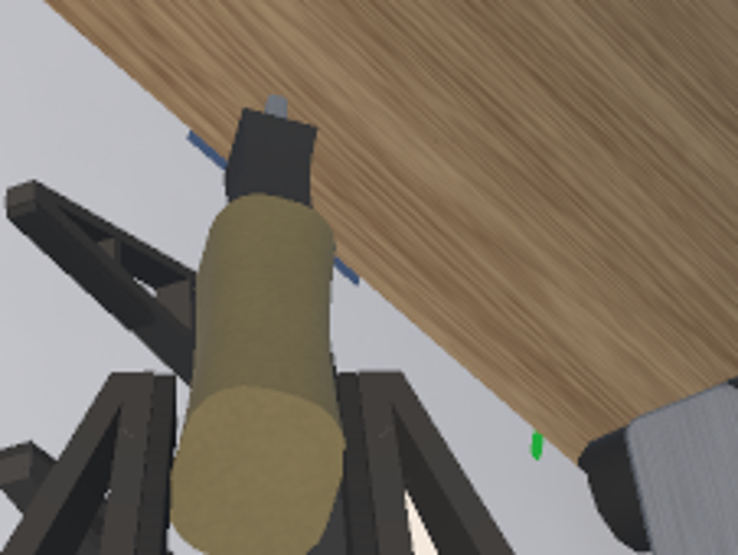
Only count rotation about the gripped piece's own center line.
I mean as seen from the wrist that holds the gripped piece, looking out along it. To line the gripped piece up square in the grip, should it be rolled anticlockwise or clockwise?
anticlockwise
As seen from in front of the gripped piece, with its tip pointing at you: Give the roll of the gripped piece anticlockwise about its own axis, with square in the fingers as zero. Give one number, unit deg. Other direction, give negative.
15.4
